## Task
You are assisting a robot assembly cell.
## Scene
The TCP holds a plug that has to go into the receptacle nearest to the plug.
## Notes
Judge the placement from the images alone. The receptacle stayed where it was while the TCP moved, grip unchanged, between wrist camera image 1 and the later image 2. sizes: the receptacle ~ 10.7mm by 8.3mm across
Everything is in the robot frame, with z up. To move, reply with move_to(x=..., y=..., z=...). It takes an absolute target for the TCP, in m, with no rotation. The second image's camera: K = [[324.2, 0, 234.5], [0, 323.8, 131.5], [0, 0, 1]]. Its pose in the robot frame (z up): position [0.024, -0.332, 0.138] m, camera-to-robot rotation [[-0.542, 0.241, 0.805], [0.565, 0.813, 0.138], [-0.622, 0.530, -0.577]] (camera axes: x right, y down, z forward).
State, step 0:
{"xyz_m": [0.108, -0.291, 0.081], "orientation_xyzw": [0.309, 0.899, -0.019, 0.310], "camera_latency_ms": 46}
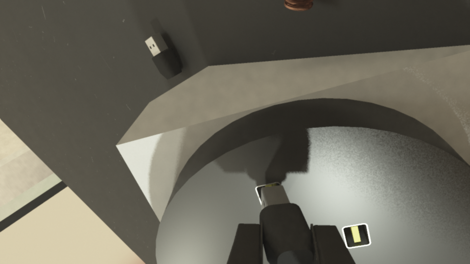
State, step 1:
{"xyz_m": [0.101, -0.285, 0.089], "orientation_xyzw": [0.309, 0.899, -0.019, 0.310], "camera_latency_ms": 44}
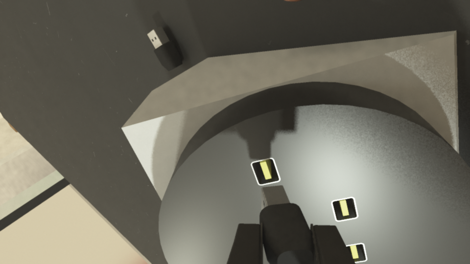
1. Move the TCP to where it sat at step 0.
move_to(x=0.108, y=-0.291, z=0.081)

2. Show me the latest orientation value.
[0.309, 0.899, -0.019, 0.310]

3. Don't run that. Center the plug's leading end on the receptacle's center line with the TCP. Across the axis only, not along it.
move_to(x=0.102, y=-0.287, z=0.090)
